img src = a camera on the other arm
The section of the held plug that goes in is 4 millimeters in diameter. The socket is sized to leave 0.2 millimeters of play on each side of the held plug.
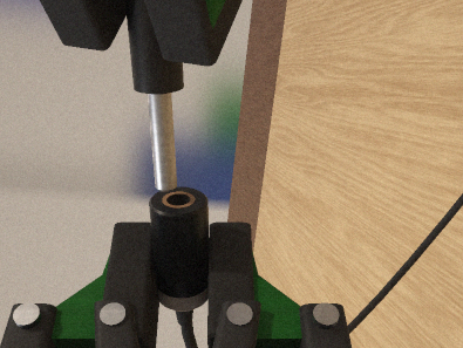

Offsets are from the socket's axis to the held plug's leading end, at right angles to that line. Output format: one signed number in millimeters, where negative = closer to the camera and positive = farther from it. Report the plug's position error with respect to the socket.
1
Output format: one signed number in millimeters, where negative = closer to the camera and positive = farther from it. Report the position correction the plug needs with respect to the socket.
-1
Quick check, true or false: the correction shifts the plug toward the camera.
True
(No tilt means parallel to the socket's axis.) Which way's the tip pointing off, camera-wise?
Toward the camera.
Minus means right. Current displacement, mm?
2 mm
